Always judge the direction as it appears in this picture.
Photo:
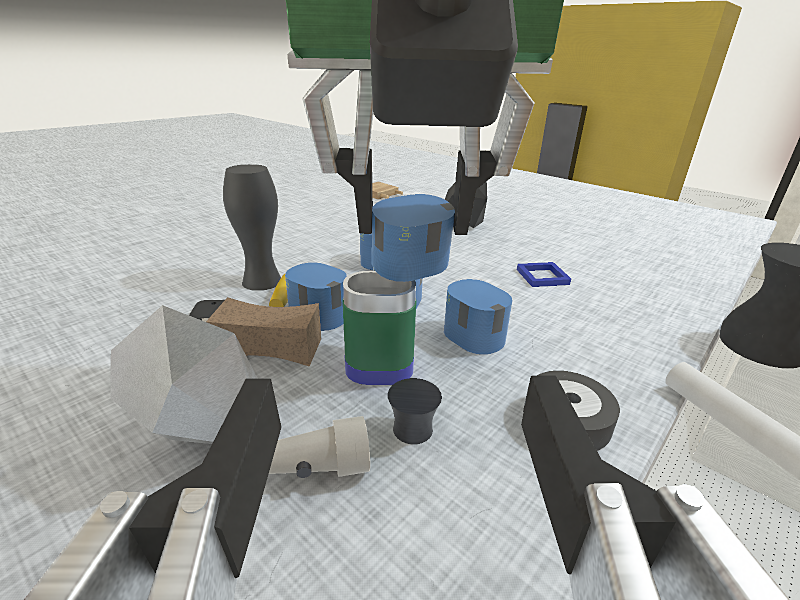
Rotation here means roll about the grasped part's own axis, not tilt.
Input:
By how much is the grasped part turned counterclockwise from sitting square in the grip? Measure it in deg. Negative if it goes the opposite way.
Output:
25
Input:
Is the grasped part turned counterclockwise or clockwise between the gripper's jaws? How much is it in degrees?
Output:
25 degrees counterclockwise
